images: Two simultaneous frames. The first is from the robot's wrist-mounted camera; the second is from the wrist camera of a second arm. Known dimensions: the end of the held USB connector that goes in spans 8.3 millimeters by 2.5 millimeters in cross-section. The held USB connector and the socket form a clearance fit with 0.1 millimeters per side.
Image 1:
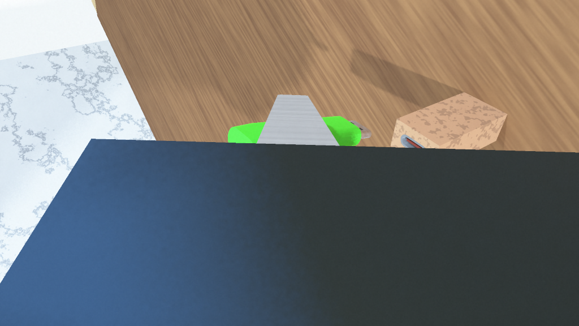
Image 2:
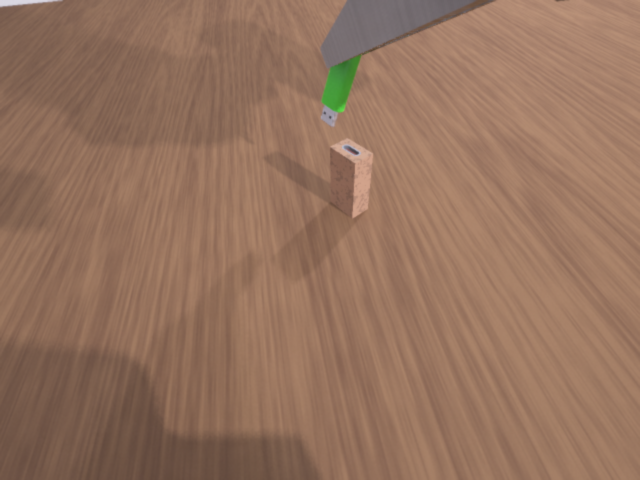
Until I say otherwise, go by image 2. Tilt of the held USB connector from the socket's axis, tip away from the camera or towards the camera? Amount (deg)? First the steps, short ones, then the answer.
If it were straight, the held USB connector would be seen about 60° from end-on
It's seen about 68° from end-on
Its back end leans 68 - 60 = 8° away from the camera, so its tip points towards the camera
Answer: 8° towards
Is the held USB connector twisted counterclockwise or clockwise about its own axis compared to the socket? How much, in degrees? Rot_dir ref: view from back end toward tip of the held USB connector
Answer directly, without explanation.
1° clockwise
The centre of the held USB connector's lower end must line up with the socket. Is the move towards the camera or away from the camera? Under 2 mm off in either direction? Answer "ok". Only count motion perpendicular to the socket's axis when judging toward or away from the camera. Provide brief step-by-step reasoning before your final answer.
Image 2: tip at (327, 122), socket at (351, 150)
Image 1: tip at (361, 128), socket at (413, 146)
Let g be the gap along the axis, d the offset away from image 2's camera, and s the offset to the right in image 2
s ≈ -10.1 mm
In image 2 it looks 11.2 mm out along the axis: 0.83 g + 0.56 d + 0.02 s = 11.2
In image 1 it looks -11.2 mm across the axis (down is positive): -1.0 d + 0.03 s = -11.2
Solving: g = 6.4 mm, d = 10.9 mm
Answer: towards
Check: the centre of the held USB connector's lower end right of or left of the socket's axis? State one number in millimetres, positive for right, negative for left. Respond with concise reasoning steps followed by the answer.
Tip at (327, 122), socket at (351, 150)
Gap along the axis ≈ 6.5 mm
Pushed straight in, it lands at (327, 136)
Its miss has a component of 23.6 px left
Scale that way ≈ 2.34 px/mm
Offset = 23.6 / 2.34 = 10.1 mm
Answer: -10.1
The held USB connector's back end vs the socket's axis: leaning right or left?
right
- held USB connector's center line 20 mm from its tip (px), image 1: (317, 134)
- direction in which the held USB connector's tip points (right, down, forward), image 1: [0.72, -0.13, 0.68]
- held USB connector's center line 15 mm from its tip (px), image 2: (338, 86)
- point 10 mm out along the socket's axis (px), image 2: (352, 128)
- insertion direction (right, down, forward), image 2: [0.05, 0.66, 0.75]
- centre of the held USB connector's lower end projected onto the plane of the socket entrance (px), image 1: (377, 122)
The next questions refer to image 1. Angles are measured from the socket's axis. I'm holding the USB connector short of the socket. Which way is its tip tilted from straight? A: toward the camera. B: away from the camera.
B
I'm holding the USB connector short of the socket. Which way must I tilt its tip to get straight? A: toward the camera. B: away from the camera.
A
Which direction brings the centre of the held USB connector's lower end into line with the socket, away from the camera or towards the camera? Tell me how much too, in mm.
10.5 mm towards
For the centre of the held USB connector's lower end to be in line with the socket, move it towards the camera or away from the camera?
towards
